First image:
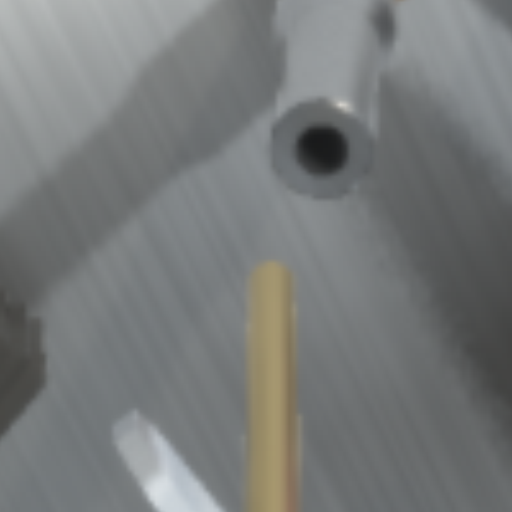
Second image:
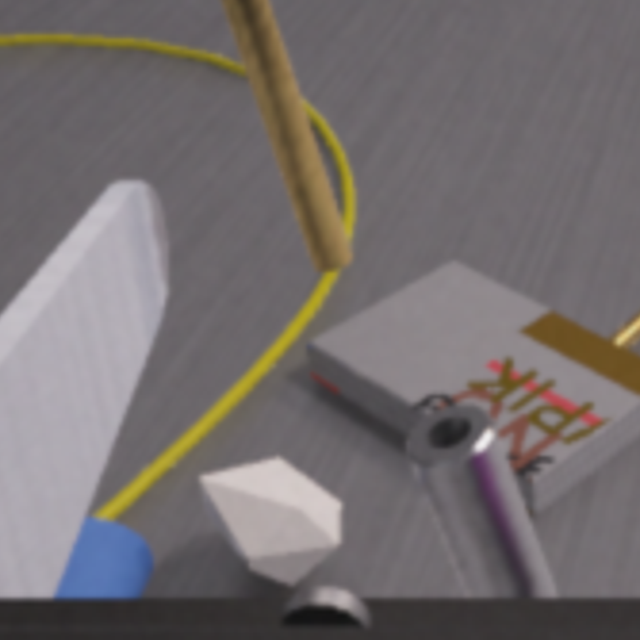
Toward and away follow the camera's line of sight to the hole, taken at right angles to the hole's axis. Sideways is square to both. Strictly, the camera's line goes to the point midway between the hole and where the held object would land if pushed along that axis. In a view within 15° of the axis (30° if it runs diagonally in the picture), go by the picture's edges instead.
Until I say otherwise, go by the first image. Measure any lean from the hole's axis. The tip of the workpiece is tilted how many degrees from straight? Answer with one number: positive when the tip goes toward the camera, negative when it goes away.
-2°

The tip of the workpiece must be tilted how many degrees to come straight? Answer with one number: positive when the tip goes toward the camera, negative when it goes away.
+2°

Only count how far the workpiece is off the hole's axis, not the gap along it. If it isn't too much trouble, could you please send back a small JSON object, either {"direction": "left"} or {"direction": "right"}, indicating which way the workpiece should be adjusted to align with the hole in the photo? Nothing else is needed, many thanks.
{"direction": "right"}

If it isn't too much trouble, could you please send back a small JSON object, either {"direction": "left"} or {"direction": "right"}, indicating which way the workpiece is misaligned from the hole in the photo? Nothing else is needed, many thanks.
{"direction": "left"}

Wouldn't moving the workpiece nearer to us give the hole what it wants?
Yes

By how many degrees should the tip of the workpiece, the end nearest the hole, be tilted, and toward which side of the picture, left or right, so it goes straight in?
3° to the right
